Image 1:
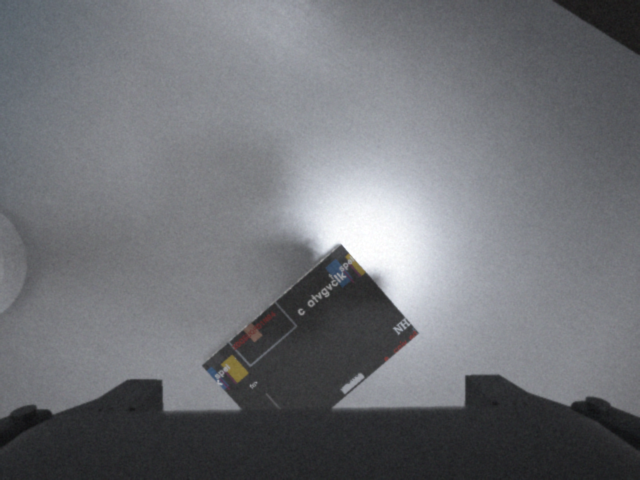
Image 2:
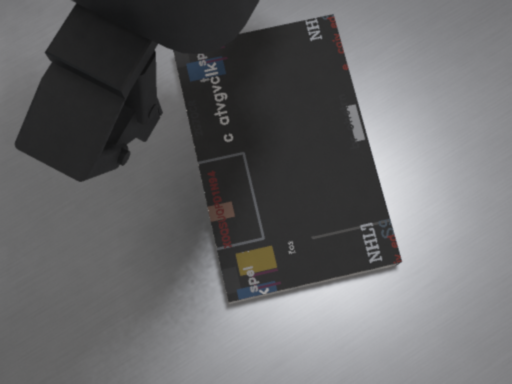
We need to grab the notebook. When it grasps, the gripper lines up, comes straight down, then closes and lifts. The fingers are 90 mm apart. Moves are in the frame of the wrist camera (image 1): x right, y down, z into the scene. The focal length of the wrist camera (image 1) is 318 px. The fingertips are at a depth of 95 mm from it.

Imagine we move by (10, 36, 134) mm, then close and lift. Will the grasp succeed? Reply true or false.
false

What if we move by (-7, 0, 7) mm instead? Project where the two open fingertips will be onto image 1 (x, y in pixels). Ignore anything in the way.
(153, 394) and (432, 390)

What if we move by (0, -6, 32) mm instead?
(203, 349) and (428, 347)

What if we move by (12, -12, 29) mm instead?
(230, 336) and (461, 334)

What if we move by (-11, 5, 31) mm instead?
(174, 378) and (401, 374)
